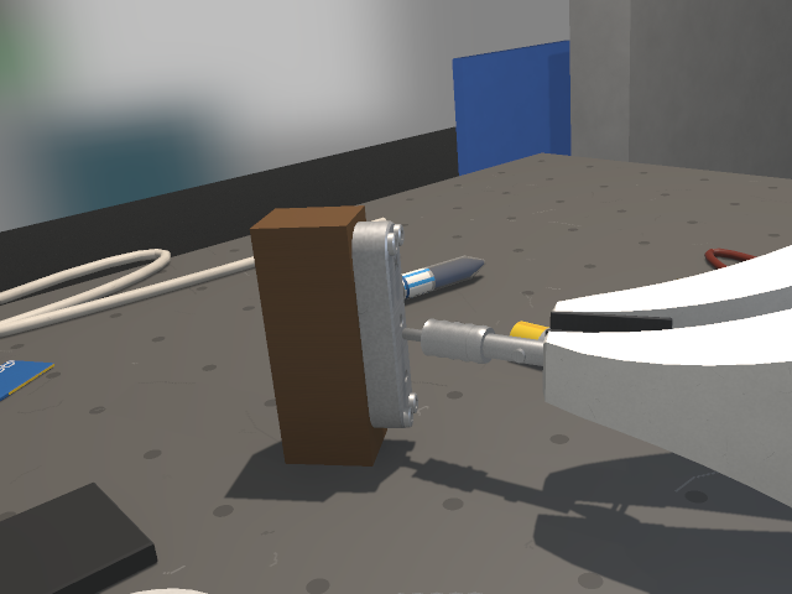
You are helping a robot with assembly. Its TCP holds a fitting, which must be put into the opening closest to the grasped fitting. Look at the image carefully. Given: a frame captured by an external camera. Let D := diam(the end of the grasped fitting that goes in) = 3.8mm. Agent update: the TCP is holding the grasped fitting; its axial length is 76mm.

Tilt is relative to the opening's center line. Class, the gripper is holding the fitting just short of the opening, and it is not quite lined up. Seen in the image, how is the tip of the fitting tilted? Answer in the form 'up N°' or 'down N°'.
up 7°
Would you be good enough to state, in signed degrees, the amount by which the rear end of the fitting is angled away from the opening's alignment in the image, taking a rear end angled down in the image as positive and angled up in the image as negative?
+7°
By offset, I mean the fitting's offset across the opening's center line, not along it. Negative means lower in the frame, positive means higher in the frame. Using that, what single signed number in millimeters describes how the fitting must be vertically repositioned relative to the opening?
+4 mm
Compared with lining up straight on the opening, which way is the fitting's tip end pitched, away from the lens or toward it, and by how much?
Away from the lens, 20°
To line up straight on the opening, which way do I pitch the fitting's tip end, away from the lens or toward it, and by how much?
Toward the lens, 20°
